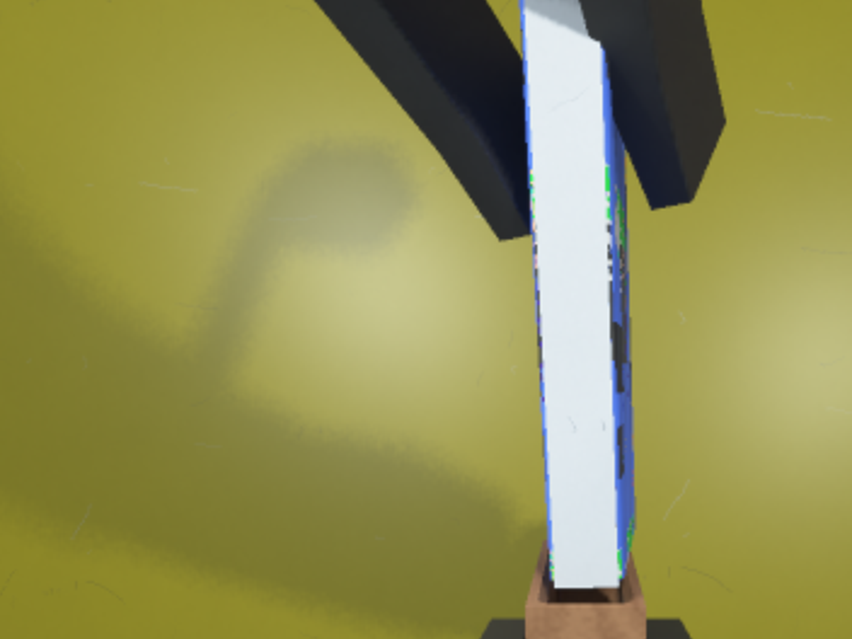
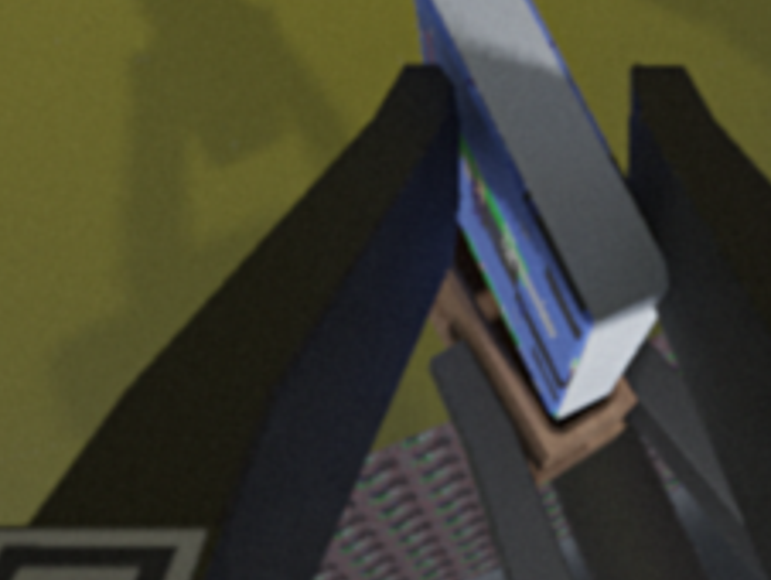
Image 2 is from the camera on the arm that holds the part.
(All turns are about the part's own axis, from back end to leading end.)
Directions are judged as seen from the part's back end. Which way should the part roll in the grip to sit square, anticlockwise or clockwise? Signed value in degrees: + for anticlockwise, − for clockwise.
-26
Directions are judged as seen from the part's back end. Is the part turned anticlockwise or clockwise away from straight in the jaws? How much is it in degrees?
Anticlockwise, 26°
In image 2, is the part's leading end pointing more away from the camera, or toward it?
Away
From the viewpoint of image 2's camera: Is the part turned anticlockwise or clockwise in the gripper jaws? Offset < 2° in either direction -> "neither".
Anticlockwise
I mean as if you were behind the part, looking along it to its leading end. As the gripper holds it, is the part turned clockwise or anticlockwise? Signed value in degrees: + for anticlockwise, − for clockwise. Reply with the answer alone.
26
